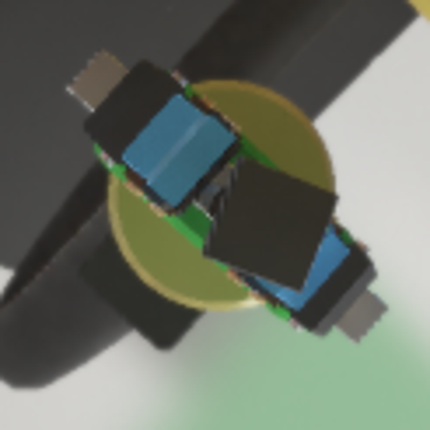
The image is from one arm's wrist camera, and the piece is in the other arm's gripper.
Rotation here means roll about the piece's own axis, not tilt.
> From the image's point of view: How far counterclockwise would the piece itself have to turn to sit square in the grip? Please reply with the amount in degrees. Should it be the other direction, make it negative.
-20
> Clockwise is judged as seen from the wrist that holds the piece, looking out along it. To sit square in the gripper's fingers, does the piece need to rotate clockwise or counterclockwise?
Counterclockwise
